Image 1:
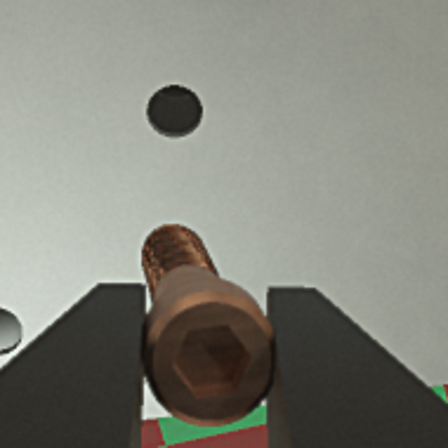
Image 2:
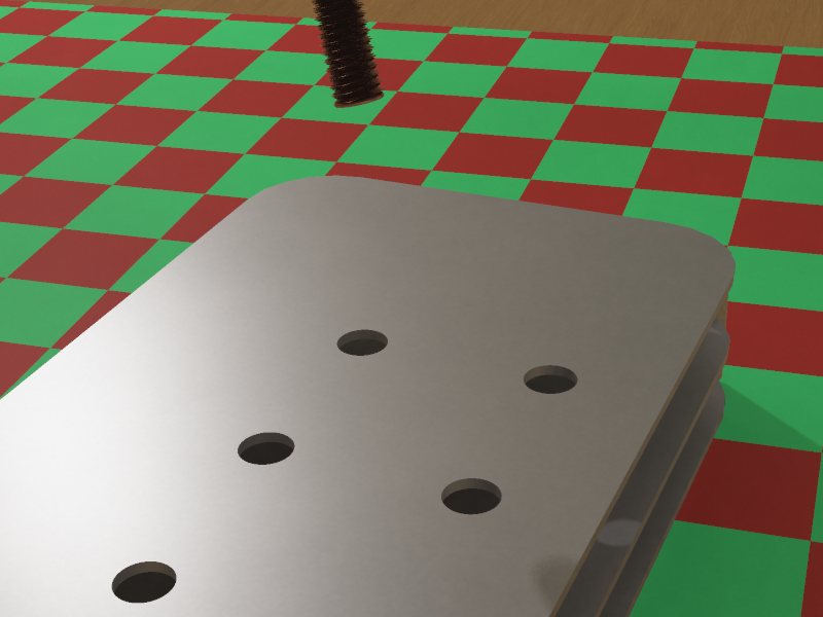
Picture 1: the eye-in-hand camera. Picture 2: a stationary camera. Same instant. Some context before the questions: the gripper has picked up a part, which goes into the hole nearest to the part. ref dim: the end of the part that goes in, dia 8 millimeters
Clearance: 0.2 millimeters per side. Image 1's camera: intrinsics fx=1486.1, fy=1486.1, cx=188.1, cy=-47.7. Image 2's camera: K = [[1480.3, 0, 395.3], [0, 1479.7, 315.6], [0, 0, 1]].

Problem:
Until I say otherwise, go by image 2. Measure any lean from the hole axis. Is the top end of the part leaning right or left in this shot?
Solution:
Left.
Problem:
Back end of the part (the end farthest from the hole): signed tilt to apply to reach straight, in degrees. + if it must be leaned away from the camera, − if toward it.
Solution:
-13°
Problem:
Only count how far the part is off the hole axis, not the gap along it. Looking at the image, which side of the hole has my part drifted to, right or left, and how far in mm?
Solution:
Right, 1.9 mm
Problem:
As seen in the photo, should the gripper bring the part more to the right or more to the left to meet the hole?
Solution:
It should bring it more to the left.
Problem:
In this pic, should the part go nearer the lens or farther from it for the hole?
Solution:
Farther
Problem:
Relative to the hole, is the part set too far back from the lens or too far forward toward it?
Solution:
Too far forward toward the lens, 0.8 mm.
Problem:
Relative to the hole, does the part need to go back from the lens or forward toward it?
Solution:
Back from the lens, 0.8 mm.
